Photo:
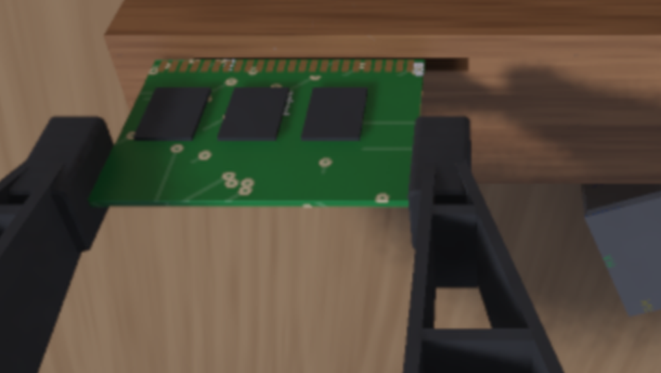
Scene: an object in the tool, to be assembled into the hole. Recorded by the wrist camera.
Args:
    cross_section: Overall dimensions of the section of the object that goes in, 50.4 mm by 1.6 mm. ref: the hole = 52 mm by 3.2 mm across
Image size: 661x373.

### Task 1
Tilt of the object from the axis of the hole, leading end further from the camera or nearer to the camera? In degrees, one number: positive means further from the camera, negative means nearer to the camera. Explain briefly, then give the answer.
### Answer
If it were straight, the object would be seen about 37° from end-on
It's seen about 37° from end-on
Its back end leans 37 - 37 = 0°
=> 0

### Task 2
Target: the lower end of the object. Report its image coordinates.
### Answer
(290, 62)

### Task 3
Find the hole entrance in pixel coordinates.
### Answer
(332, 64)

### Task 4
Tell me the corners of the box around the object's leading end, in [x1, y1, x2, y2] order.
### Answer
[158, 59, 421, 65]

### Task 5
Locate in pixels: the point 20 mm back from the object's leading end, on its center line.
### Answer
(271, 130)

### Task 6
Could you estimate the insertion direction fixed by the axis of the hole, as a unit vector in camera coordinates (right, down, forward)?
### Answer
[0.00, -0.67, 0.74]

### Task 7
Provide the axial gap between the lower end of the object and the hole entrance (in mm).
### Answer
1.4

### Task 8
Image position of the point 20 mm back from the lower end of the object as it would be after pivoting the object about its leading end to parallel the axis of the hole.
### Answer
(271, 130)

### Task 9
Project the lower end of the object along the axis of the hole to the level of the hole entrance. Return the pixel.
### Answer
(291, 58)
